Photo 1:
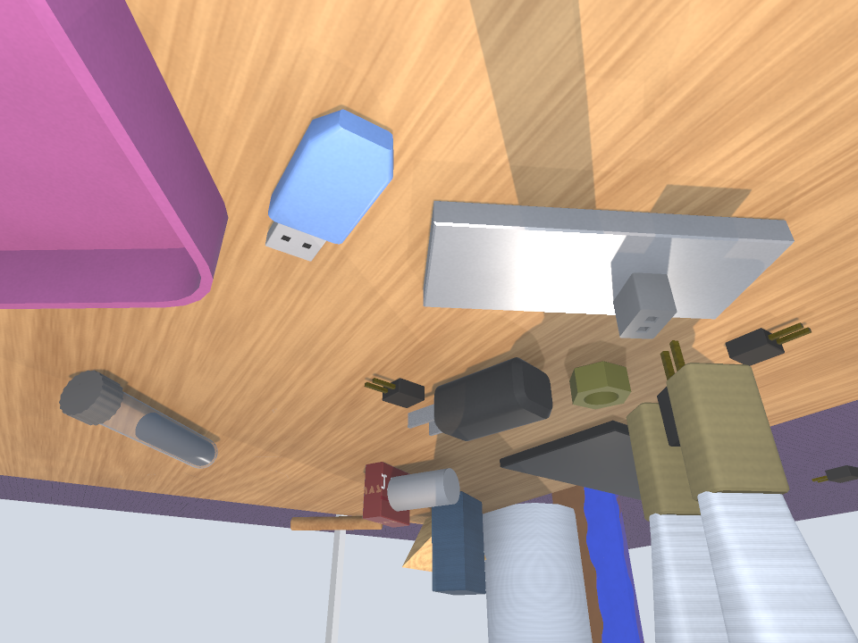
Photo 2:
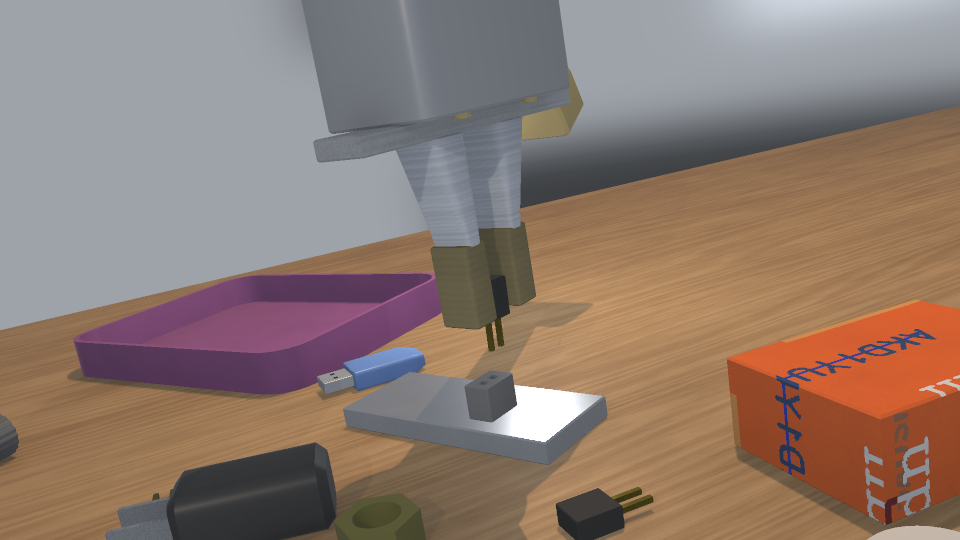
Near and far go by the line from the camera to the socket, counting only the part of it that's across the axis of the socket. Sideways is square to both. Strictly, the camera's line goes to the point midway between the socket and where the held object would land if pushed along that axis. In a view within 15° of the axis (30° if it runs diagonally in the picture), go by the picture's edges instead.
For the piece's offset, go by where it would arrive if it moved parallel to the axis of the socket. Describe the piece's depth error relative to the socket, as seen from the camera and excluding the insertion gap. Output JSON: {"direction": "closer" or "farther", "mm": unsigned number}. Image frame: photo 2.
{"direction": "farther", "mm": 3}
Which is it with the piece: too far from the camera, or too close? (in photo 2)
Too far from the camera, 3 mm.
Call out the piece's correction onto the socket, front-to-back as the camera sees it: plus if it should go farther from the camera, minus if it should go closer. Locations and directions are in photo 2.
-3 mm
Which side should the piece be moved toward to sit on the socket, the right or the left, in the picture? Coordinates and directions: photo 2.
left
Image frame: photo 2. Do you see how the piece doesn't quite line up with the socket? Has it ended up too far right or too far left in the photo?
It's ended up too far right.
